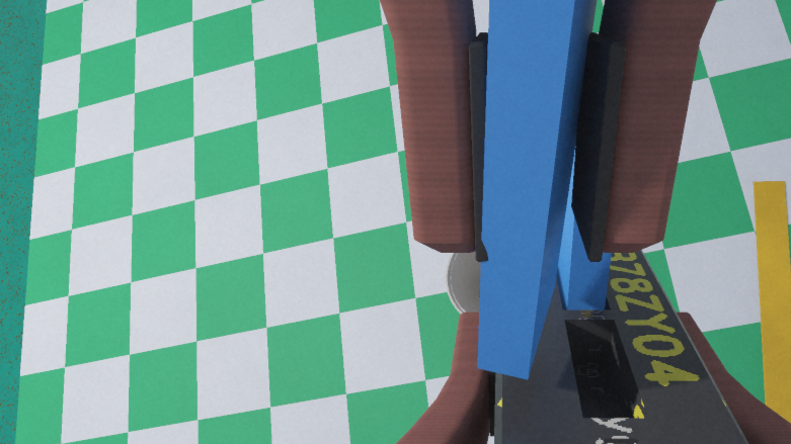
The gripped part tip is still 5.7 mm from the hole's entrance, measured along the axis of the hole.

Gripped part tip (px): (520, 323)
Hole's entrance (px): (600, 362)
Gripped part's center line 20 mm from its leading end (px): (535, 167)
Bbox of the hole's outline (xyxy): [564, 319, 648, 418]
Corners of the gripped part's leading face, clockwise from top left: (514, 279), (554, 286), (527, 380), (477, 368)
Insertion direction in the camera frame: [0.00, 0.86, 0.50]
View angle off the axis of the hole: 51°
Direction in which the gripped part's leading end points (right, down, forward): [-0.06, 0.80, 0.59]
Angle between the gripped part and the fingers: 7°
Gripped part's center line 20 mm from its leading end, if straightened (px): (523, 159)
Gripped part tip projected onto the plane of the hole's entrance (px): (519, 360)
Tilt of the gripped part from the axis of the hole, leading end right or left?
Left
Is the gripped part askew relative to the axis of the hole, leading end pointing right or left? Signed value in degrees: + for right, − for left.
-4
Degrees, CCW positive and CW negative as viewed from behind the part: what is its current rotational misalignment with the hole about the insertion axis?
-14°
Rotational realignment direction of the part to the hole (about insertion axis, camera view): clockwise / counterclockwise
counterclockwise
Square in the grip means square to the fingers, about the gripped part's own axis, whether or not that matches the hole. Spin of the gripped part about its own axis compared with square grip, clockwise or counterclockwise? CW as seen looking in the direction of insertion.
Clockwise
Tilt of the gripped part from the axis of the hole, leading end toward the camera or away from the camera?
Away
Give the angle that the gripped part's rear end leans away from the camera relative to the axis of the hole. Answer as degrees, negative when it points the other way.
-6
